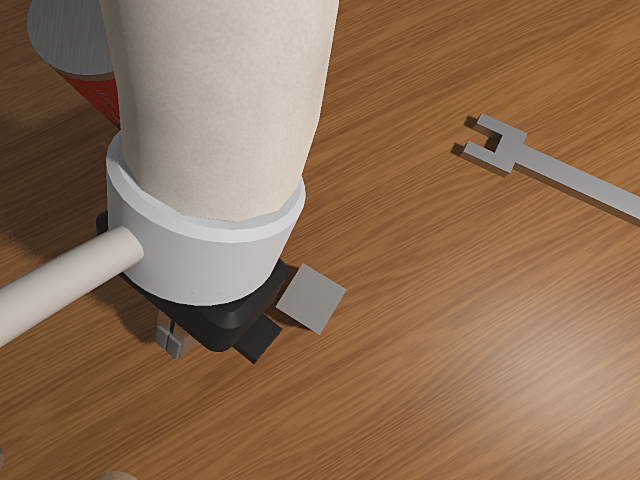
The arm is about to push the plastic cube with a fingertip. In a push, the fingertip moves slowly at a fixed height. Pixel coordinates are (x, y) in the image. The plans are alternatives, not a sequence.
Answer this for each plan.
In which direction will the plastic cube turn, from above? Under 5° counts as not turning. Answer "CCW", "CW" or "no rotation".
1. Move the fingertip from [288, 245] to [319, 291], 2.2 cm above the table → CW
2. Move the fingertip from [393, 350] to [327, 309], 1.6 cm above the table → no rotation
